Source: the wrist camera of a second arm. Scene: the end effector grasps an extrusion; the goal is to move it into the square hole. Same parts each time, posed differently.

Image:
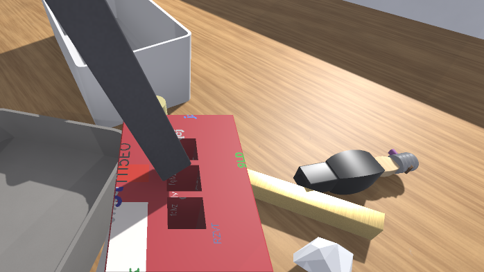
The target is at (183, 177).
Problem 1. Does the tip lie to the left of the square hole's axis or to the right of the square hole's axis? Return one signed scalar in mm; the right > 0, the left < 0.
-3.9

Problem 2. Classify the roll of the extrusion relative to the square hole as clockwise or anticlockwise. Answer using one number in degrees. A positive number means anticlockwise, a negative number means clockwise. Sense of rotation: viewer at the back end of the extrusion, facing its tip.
21

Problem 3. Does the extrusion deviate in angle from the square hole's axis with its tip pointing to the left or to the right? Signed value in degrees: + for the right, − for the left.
27

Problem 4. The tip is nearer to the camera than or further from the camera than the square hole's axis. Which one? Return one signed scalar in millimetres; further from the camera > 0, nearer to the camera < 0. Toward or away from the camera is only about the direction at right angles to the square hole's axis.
1.5

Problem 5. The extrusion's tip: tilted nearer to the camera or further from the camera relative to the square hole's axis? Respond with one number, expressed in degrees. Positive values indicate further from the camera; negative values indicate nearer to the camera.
-6

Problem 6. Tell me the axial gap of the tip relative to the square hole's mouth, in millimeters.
4.1 mm

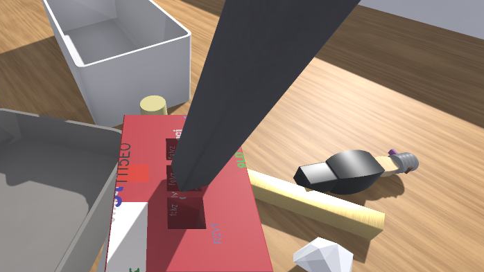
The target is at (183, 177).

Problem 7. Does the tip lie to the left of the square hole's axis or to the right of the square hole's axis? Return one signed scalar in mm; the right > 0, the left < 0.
1.9

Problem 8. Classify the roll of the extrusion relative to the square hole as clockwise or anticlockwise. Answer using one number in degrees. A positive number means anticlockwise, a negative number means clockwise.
18

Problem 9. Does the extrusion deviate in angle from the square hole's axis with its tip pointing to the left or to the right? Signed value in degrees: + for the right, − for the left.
-8

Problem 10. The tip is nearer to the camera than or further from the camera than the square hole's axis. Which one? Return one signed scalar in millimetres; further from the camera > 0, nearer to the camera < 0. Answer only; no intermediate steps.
0.4

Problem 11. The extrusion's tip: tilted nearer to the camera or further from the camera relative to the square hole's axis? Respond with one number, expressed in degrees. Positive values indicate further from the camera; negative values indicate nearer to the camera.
18

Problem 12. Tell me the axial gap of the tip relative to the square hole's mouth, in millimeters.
1.9 mm

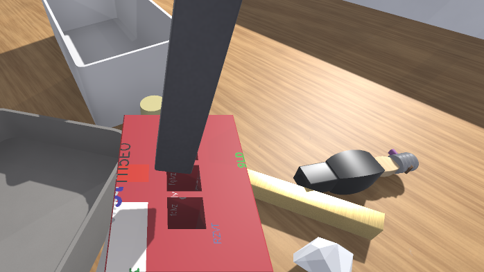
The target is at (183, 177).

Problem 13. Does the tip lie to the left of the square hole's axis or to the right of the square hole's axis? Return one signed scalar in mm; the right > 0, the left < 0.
-3.4

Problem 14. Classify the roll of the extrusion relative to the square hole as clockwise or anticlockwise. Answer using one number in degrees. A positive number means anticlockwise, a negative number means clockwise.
-3

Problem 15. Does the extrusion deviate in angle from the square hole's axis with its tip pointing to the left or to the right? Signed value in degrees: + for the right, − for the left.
-5

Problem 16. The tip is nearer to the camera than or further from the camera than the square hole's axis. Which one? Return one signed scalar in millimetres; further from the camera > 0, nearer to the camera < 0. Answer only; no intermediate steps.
-3.0

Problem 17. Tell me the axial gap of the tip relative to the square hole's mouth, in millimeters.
11.6 mm

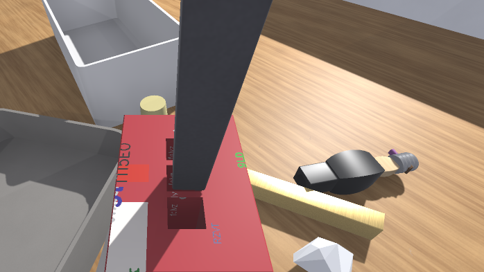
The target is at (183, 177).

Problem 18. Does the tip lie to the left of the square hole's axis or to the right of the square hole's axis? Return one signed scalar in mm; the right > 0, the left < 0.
1.5

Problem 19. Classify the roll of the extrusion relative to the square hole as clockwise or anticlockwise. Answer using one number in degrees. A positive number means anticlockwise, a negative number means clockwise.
-2

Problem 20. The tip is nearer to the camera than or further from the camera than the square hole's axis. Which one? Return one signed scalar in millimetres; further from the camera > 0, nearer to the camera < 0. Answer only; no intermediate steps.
-0.4

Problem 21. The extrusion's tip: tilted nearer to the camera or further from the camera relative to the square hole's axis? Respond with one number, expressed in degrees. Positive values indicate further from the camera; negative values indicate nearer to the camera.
15

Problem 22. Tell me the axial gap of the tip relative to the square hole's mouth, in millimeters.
2.2 mm

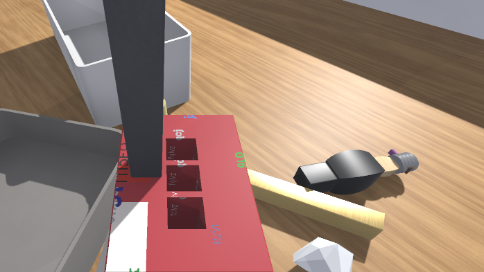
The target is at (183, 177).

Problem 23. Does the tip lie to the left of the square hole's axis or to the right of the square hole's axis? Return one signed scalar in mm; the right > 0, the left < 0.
-11.9

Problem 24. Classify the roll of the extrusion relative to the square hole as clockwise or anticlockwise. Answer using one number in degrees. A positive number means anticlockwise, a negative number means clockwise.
0

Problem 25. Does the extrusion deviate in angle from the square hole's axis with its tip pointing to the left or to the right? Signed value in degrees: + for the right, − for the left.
0

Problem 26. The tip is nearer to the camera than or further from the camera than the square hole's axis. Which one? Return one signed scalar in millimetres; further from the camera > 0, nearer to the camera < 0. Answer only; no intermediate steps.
4.6

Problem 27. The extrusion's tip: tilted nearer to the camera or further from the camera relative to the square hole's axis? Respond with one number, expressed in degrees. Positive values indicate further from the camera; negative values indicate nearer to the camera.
6

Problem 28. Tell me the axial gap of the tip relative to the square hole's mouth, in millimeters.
0.6 mm

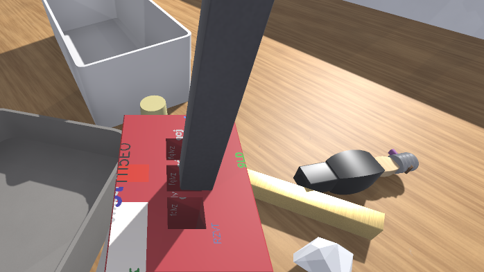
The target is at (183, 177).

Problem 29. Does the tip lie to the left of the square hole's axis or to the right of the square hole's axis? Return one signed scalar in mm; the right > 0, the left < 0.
3.7

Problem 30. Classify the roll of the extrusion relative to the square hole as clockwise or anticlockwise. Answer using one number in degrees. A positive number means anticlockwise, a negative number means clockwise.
0

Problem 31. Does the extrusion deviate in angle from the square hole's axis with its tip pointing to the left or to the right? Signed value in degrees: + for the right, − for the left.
-2

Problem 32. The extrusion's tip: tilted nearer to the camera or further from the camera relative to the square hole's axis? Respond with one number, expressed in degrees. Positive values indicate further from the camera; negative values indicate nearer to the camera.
1

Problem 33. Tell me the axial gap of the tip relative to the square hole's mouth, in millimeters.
0.4 mm

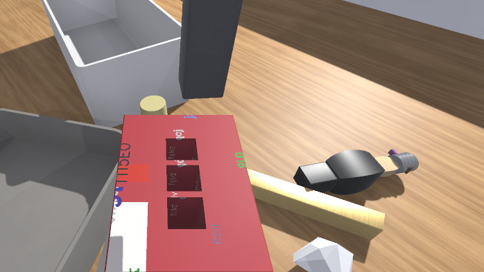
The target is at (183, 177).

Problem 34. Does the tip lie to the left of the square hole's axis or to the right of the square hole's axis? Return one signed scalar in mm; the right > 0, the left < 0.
1.5

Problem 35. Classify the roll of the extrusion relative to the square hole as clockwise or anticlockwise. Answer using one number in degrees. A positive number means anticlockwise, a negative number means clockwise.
4

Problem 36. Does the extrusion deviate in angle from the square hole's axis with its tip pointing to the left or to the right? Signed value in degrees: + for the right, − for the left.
0

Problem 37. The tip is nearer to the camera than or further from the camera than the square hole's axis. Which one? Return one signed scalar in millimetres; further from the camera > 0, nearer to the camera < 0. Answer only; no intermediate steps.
8.0

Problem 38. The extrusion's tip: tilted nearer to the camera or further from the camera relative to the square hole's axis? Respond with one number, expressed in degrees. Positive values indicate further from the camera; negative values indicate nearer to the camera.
0

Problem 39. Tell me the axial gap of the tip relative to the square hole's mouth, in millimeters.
27.2 mm

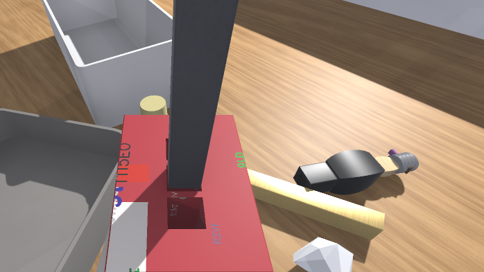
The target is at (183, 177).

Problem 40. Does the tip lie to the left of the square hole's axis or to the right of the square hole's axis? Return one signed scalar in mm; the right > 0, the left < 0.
0.0

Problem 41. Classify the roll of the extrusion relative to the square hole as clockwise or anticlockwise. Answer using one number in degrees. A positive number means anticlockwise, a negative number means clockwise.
0

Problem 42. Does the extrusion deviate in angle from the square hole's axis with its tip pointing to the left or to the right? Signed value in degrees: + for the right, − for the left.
0

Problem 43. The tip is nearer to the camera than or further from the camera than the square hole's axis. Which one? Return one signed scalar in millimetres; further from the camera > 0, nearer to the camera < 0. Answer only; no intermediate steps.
0.0

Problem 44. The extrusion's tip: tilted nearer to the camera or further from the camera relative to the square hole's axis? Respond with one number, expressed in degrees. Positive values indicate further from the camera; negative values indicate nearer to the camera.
0

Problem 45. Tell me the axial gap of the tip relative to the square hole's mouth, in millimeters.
1.1 mm
